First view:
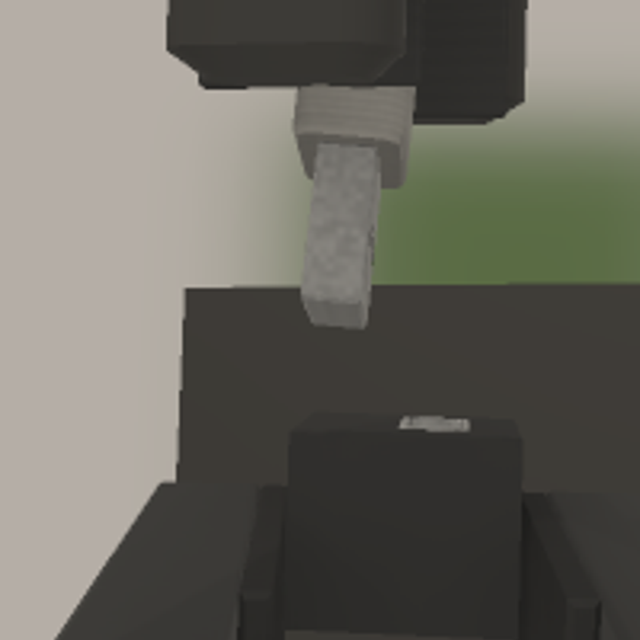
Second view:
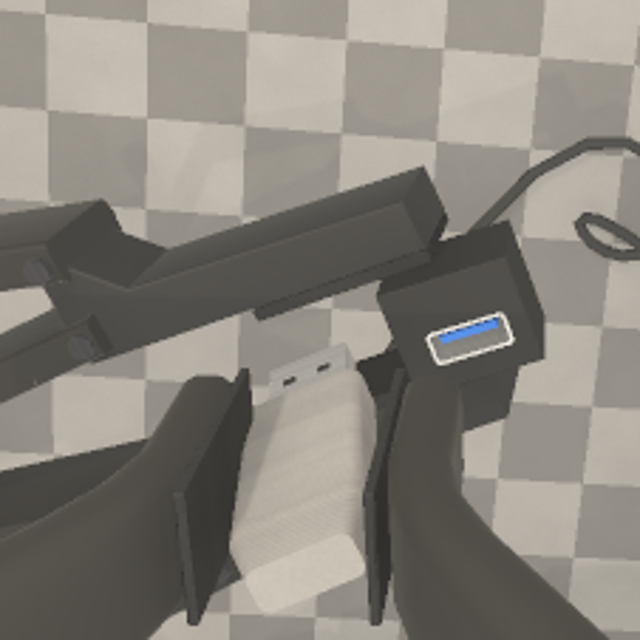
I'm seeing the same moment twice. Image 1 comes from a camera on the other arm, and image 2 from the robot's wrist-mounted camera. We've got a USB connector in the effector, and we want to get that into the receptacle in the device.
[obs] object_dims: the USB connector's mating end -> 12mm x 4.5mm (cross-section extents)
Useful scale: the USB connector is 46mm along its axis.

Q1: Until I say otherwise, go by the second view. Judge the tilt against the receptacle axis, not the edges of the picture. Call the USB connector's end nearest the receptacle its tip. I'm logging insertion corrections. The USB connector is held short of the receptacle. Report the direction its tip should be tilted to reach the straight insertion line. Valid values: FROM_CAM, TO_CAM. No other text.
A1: TO_CAM
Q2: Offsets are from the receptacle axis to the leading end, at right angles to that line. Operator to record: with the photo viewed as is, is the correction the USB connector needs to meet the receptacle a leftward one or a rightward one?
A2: Rightward
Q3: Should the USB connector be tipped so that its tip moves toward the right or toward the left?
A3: Its tip should move toward the right.
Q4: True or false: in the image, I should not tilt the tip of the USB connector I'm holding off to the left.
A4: True
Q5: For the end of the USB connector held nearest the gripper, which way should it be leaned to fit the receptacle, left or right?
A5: left
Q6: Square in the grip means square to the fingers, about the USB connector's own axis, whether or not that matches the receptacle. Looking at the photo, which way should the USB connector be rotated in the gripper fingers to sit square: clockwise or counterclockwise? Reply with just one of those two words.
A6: clockwise
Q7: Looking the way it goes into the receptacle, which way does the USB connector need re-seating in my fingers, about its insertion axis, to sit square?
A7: Clockwise
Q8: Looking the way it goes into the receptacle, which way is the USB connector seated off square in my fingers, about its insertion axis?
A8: Counterclockwise
